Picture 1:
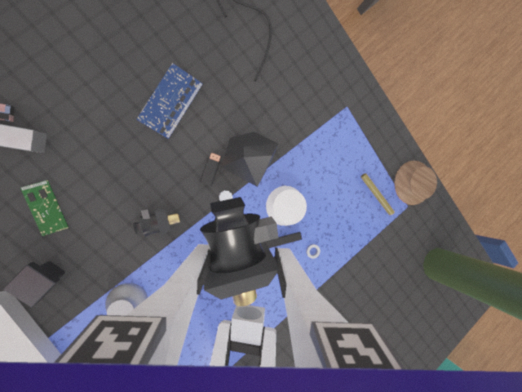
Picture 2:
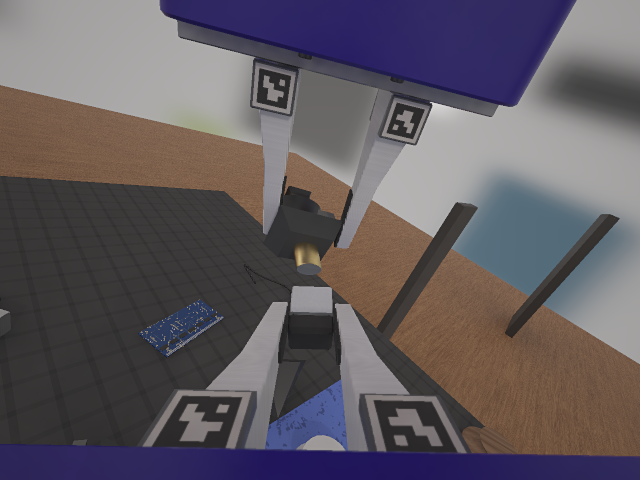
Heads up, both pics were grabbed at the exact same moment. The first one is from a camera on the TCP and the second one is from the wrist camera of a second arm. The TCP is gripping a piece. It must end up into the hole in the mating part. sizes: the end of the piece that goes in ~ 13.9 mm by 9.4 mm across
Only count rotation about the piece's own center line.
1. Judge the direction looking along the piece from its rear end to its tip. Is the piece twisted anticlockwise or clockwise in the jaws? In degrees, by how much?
13° anticlockwise
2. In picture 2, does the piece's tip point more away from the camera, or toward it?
toward
